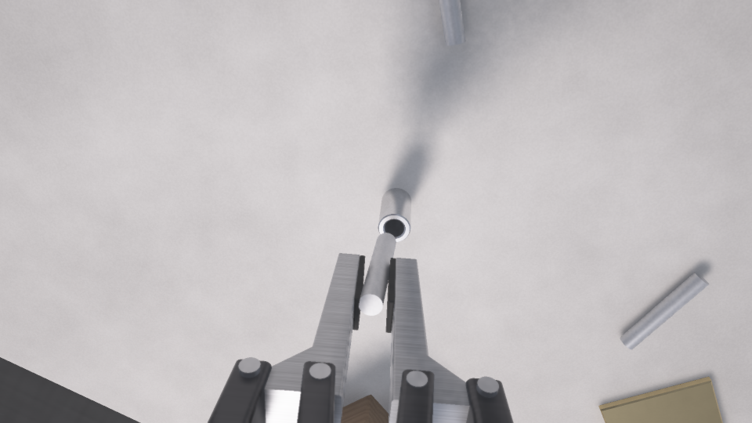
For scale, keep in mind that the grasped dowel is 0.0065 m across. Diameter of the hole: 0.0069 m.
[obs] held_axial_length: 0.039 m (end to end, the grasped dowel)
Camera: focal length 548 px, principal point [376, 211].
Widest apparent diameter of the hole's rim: 20 px
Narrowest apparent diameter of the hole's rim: 18 px
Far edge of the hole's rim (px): [393, 237]
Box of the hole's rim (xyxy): [384, 220, 404, 237]
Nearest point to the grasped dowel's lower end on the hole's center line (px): [393, 242]
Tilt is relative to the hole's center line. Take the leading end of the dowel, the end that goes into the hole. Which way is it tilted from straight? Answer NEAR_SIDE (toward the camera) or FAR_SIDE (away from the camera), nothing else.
FAR_SIDE
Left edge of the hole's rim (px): [384, 227]
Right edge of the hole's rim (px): [404, 229]
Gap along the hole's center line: 9.2 mm
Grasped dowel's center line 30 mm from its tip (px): [375, 287]
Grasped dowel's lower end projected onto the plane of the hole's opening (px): [387, 228]
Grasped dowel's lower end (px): [386, 241]
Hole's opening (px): [394, 228]
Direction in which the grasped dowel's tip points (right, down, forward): [0.12, -0.37, 0.92]
